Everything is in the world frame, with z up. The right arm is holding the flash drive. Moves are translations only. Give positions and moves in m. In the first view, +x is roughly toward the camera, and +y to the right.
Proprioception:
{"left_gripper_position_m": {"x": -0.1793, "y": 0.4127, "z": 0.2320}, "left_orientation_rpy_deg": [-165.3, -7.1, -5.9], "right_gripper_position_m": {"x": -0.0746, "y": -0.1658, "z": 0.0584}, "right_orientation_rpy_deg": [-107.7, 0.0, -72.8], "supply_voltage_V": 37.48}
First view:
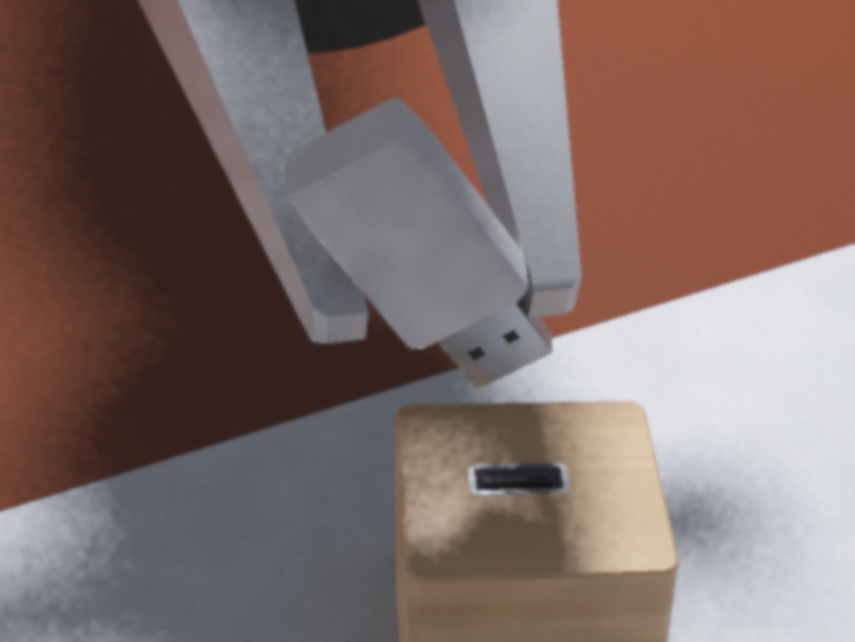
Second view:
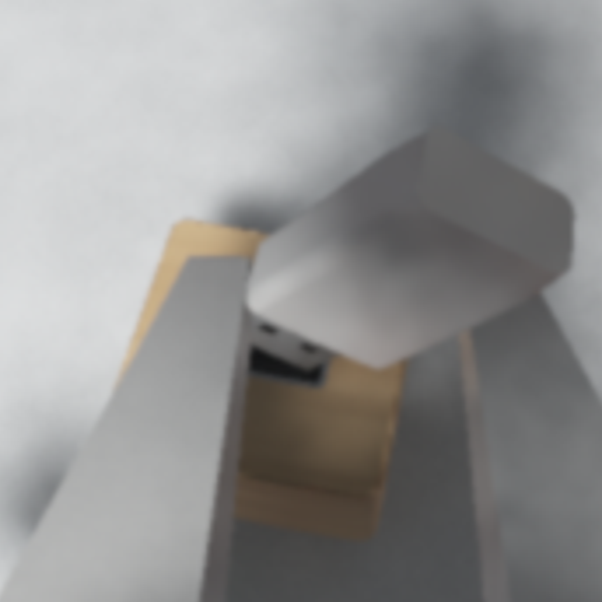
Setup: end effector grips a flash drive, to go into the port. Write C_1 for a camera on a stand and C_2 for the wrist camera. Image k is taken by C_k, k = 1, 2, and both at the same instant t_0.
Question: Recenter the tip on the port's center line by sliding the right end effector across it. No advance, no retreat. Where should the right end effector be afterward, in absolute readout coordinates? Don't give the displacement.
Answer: {"x": -0.0710, "y": -0.1643, "z": 0.0584}
